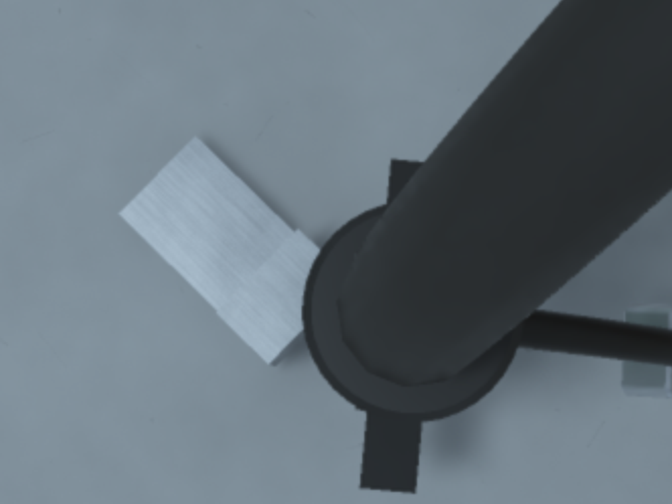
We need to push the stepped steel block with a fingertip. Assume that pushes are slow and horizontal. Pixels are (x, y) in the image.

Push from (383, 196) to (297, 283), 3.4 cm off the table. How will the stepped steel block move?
It slides, and turns clockwise by about 25° (seen from above).
